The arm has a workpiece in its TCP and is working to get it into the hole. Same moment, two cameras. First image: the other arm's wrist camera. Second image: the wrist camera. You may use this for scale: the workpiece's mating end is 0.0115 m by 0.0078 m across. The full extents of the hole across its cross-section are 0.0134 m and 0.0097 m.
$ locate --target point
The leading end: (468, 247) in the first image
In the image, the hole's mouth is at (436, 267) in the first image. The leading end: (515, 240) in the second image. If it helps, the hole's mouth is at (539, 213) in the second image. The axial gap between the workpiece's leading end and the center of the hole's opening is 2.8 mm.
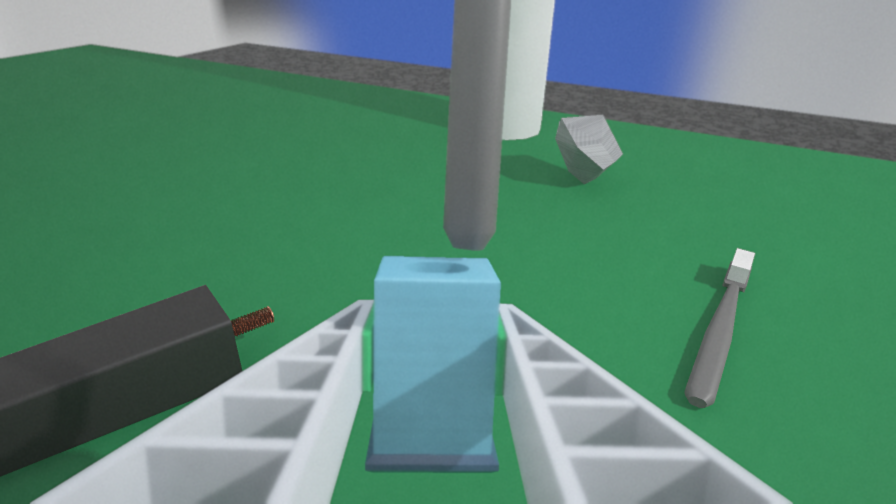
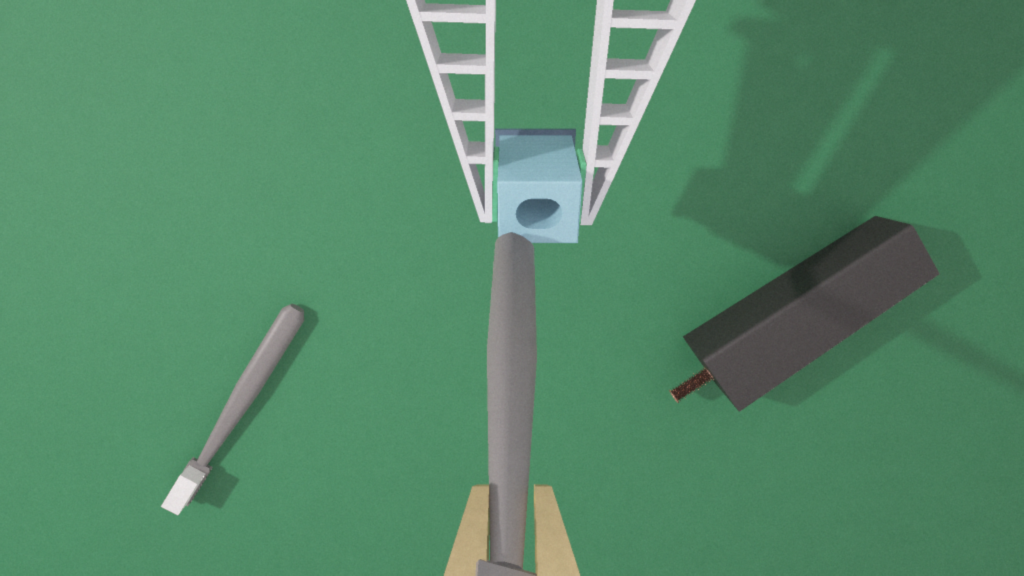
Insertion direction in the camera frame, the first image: [-0.03, 0.98, 0.20]
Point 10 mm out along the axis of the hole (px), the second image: (540, 230)
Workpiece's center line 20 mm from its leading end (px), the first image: (473, 154)

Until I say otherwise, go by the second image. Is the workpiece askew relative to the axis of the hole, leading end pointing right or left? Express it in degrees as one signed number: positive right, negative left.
1

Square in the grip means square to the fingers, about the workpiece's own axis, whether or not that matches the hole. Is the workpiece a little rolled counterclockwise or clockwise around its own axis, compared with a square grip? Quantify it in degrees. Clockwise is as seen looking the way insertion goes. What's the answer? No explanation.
25 deg clockwise
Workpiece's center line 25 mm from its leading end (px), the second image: (513, 290)
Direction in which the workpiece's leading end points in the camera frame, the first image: [-0.05, 0.98, 0.19]
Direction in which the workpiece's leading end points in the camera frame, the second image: [0.02, -0.58, 0.82]
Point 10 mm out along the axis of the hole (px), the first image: (438, 218)

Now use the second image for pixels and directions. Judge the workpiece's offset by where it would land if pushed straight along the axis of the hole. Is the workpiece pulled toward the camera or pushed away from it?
pushed

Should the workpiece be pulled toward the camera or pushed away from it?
pulled

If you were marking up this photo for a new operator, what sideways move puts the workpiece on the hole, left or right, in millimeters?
Right, 7 mm

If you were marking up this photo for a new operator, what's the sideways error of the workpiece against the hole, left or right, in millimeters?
Left, 7 mm
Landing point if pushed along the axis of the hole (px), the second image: (514, 235)
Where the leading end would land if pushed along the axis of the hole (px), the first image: (467, 260)

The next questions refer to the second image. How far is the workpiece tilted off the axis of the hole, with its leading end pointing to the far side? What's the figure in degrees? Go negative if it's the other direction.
-1

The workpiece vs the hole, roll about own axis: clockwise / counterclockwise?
Clockwise

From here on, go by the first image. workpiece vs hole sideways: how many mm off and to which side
6 mm, right

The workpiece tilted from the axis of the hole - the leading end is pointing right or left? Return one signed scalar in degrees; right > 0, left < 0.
-1

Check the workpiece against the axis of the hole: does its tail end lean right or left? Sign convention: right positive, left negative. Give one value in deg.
1

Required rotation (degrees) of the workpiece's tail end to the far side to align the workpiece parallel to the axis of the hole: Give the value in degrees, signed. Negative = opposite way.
-1
